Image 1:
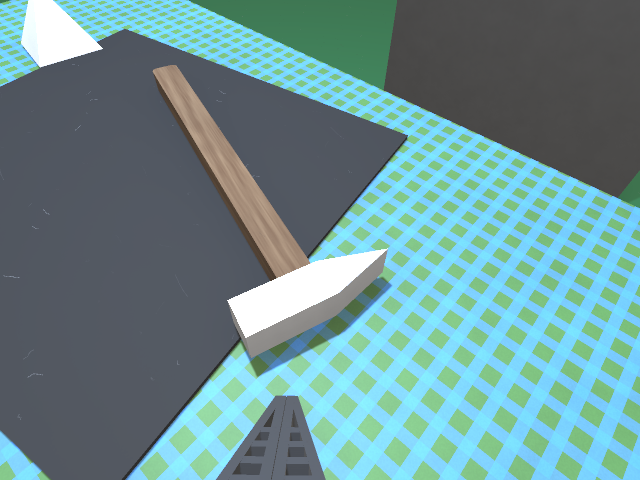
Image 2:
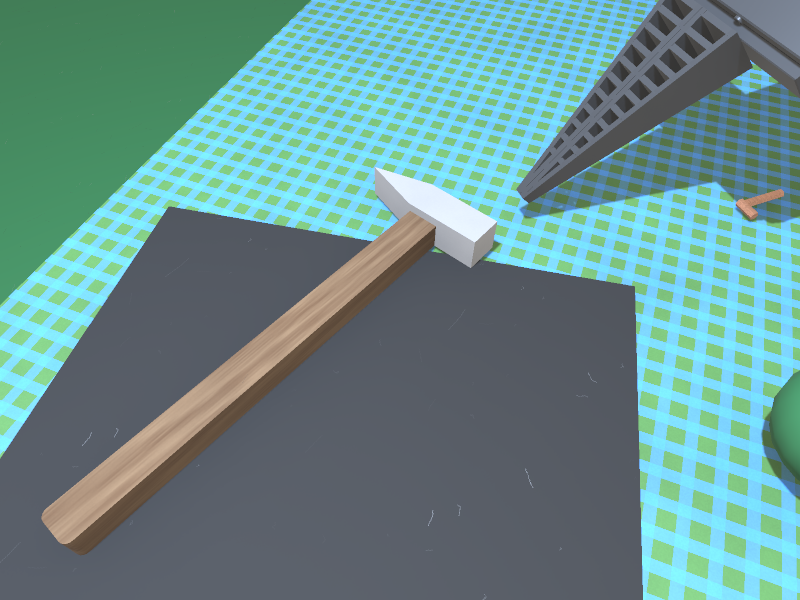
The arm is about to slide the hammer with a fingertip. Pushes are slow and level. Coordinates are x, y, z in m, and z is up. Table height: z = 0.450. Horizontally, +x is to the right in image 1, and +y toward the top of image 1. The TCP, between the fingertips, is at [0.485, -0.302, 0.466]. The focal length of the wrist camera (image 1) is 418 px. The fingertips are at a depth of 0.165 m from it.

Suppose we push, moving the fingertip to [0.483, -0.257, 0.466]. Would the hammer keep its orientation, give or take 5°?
Yes.
